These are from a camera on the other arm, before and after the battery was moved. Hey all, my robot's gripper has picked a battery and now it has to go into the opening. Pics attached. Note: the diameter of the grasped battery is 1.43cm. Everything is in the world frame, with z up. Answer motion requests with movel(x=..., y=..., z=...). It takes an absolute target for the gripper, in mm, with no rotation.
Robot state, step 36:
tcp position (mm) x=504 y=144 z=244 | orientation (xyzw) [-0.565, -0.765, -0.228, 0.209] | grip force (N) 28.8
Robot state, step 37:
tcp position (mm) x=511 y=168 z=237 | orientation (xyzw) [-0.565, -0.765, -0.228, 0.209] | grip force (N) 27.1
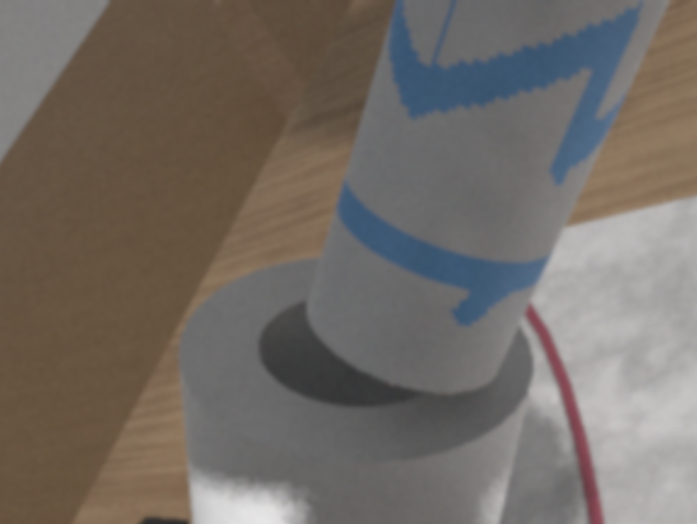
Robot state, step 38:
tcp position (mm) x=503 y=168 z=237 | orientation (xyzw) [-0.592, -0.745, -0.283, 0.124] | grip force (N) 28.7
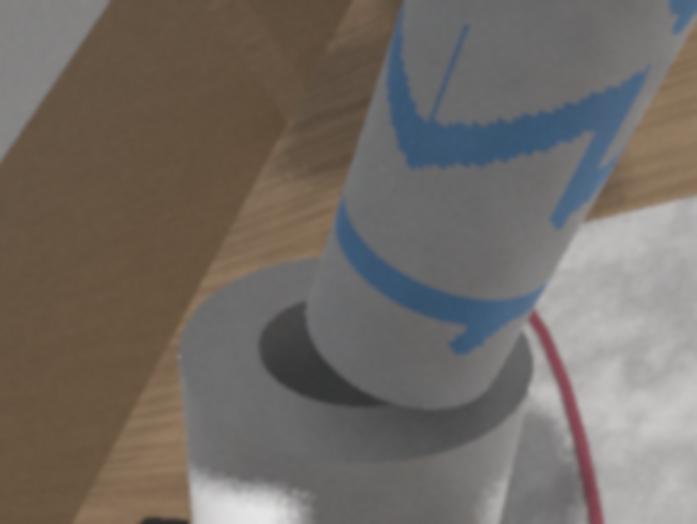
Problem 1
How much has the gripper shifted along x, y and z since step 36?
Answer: x=-1 y=24 z=-7

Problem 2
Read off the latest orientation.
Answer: [-0.592, -0.745, -0.283, 0.124]

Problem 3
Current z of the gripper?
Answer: 237
